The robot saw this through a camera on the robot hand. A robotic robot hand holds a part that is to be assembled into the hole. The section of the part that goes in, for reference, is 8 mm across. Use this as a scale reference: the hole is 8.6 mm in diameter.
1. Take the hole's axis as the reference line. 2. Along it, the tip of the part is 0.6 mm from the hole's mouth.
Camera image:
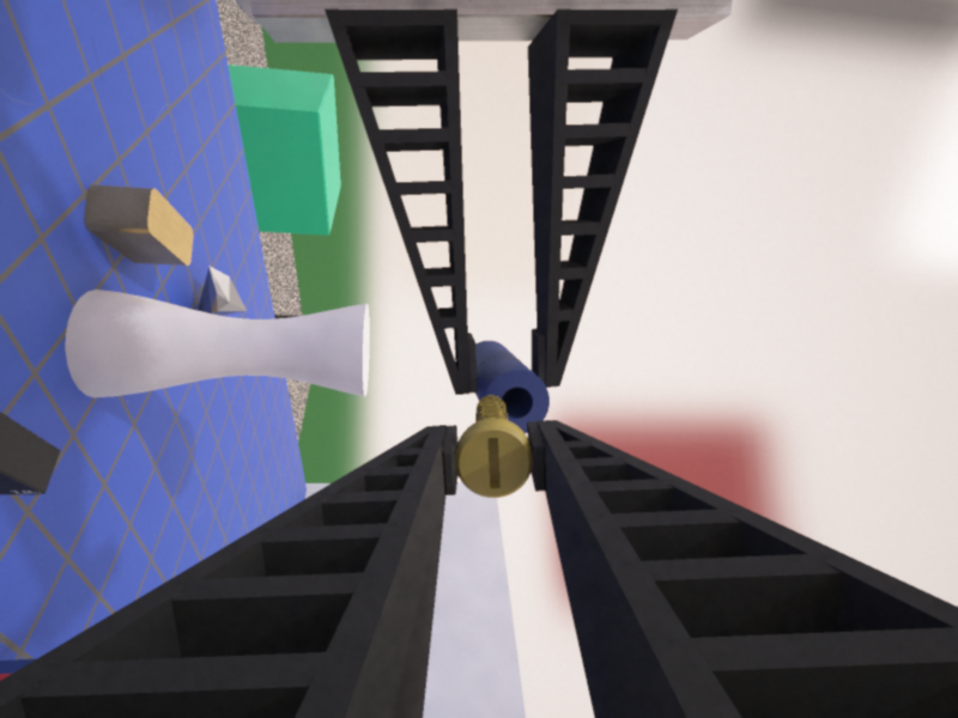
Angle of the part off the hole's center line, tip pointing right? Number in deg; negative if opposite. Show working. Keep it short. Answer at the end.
Tip at (490, 409)
30 mm back along its center line: (493, 450)
If it were straight, that would be at (511, 448)
The difference has a component of 18.4 px left
At about 4.78 px/mm, that's 18.4 / 4.78 = 3.8 mm
Its back end leans asin(3.8 / 30) = 7° that way, so its tip points right
Answer: 7
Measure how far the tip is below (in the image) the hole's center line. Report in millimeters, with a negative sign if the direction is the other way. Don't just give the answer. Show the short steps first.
Tip at (490, 409), hole at (516, 403)
Gap along the axis ≈ 0.6 mm
Pushed straight in, it lands at (490, 408)
Its miss has a component of 4.6 px toward the bottom of the picture
Scale that way ≈ 3.67 px/mm
Offset = 4.6 / 3.67 = 1.3 mm
Answer: 1.3
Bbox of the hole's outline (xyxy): [500, 387, 532, 418]
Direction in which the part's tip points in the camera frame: [0.00, -0.19, 0.98]
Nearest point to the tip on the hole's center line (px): (517, 403)
